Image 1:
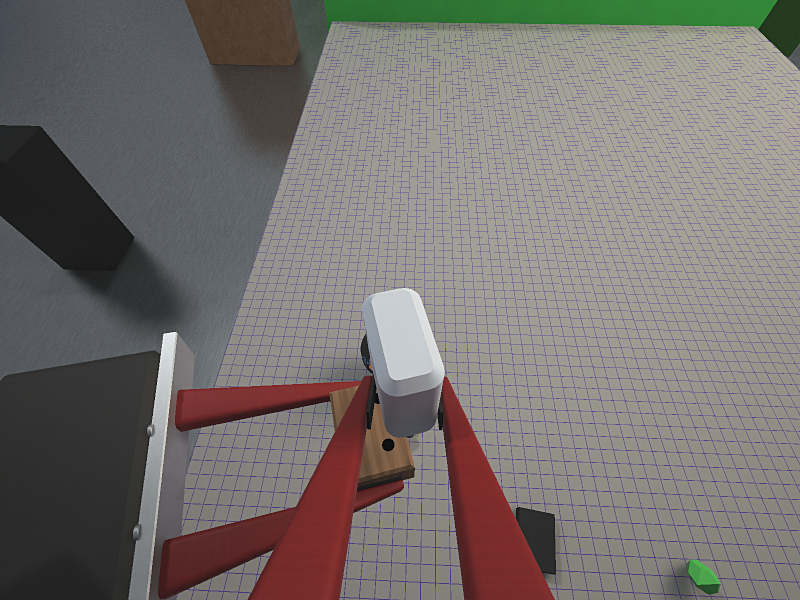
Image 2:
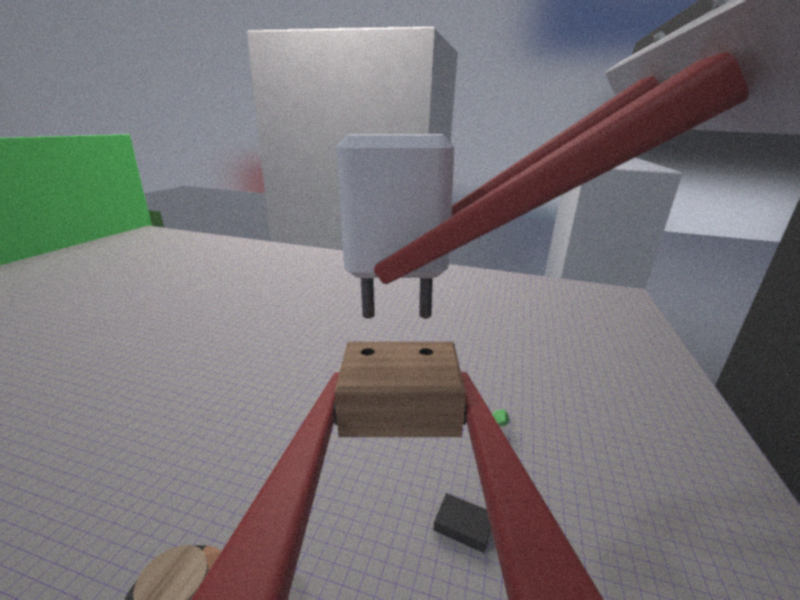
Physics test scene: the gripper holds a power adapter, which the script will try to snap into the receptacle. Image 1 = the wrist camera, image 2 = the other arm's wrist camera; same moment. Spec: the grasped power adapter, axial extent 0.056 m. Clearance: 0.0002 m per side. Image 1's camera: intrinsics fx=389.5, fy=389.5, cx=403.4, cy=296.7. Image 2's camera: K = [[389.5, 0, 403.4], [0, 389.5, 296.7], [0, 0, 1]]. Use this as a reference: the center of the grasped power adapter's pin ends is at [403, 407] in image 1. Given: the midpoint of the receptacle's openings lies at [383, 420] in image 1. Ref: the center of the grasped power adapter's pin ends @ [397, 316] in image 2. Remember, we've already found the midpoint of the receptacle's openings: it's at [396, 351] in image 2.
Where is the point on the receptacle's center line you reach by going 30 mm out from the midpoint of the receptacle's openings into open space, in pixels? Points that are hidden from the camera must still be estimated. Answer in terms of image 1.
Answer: [378, 391]

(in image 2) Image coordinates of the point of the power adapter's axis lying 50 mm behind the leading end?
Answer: [395, 159]

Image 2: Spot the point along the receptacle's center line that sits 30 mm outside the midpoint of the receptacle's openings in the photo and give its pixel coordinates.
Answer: [396, 264]

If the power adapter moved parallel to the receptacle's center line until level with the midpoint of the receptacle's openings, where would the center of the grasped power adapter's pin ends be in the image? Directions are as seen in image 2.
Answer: [397, 338]

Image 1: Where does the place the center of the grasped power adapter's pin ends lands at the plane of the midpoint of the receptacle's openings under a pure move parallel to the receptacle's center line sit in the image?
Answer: [403, 415]

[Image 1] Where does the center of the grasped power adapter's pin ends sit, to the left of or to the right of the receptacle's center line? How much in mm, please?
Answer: right, 8.1 mm

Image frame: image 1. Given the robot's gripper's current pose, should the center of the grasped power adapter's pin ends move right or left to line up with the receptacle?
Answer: left

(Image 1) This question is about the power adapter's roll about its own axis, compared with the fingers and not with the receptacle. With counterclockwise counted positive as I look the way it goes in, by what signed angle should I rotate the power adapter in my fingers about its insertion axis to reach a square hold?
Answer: -14°

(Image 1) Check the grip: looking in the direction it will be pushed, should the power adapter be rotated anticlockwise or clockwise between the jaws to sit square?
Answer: It should be rotated clockwise between the jaws.

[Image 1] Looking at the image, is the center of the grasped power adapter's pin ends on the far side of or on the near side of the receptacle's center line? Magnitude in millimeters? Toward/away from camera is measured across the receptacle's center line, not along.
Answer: far side, 1.1 mm

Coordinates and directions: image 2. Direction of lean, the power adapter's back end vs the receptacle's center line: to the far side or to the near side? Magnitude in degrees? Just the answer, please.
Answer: 0 degrees

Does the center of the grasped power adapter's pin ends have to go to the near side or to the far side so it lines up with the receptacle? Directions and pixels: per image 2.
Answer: near side
